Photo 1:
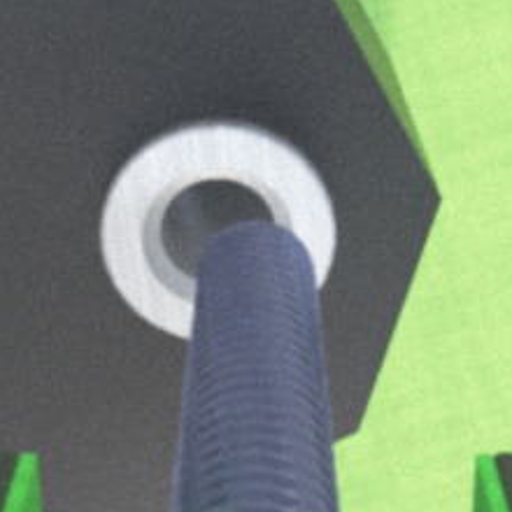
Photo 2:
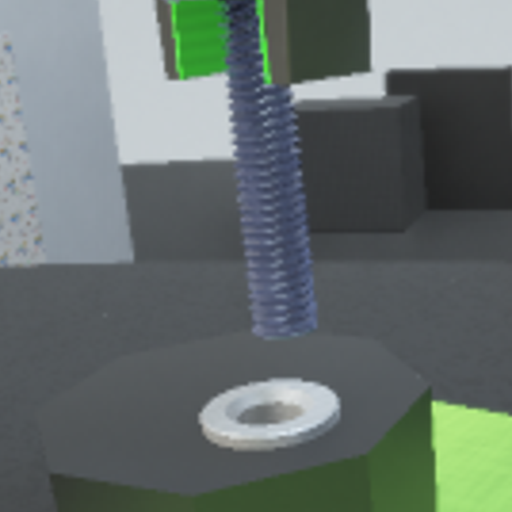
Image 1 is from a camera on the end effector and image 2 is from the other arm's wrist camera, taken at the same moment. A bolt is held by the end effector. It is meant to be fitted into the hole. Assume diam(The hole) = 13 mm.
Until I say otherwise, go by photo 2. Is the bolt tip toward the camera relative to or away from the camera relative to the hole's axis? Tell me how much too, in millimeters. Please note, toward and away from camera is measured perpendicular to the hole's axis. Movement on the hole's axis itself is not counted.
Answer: Toward, 2.1 mm
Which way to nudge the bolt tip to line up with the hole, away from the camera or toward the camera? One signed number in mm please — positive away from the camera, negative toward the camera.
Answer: 2.1
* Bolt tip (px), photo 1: (255, 272)
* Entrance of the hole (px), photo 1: (217, 238)
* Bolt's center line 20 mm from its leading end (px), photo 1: (255, 371)
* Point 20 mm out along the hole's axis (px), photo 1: (212, 320)
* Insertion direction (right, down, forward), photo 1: [0.00, -0.34, 0.94]
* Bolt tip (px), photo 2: (285, 329)
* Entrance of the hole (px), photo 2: (269, 406)
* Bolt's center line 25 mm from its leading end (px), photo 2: (270, 194)
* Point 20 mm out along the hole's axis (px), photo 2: (256, 305)
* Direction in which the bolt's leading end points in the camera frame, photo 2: [0.08, 0.90, 0.42]
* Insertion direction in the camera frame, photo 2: [0.08, 0.90, 0.42]
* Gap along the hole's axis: 15.5 mm
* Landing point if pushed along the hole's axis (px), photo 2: (294, 407)
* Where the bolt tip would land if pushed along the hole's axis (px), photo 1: (255, 214)
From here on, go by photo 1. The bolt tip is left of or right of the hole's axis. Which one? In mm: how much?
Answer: Right, 4.1 mm
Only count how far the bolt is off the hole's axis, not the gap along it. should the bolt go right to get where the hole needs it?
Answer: no
